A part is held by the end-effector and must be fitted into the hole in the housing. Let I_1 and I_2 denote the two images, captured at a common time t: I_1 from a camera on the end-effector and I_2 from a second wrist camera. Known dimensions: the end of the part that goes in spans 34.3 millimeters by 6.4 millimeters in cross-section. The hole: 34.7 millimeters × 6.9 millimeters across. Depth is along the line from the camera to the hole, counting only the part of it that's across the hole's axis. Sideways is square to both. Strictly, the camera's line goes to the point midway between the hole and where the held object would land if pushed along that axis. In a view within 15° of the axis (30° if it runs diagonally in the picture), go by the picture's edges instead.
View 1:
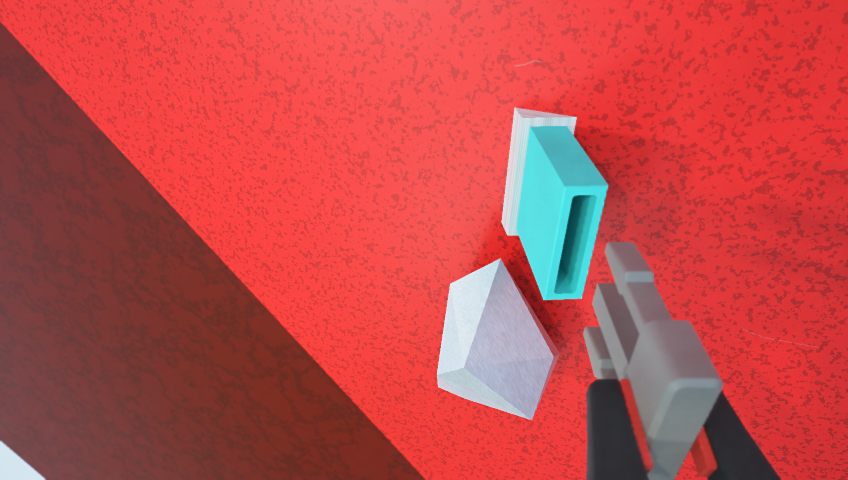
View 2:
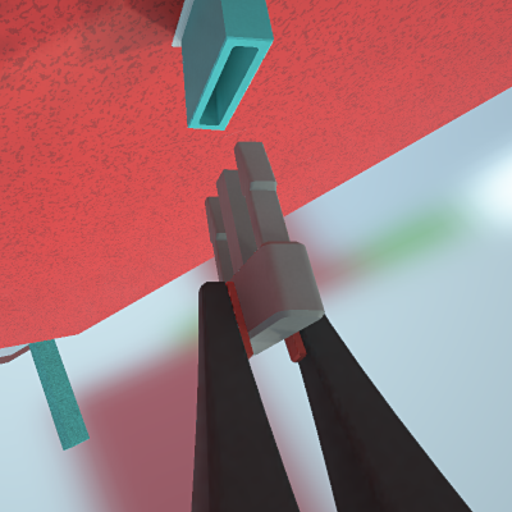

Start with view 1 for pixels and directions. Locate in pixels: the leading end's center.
(607, 292)

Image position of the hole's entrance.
(574, 247)

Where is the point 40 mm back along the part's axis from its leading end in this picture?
(664, 436)

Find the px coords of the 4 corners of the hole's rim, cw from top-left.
(572, 195), (597, 194), (575, 293), (553, 294)

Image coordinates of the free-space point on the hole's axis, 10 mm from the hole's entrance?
(585, 268)

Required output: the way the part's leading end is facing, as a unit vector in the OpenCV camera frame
[-0.01, -0.61, 0.80]

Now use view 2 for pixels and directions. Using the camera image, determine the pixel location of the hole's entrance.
(225, 90)

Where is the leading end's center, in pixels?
(230, 175)

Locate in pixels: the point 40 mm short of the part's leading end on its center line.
(264, 326)

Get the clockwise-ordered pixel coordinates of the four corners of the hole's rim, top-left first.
(233, 45), (260, 47), (218, 126), (197, 124)

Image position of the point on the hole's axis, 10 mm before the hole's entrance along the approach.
(228, 117)

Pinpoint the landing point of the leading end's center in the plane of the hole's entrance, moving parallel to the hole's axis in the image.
(221, 101)

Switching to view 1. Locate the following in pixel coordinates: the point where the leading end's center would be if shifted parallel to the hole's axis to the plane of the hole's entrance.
(575, 233)

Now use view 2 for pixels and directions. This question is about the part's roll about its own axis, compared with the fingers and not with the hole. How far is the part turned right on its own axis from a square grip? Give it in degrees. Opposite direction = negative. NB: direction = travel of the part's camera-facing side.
0

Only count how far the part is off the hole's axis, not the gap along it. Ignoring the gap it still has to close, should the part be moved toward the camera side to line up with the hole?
Yes

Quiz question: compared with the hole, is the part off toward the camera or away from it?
Away from it

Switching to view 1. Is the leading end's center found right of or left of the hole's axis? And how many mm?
right, 2 mm
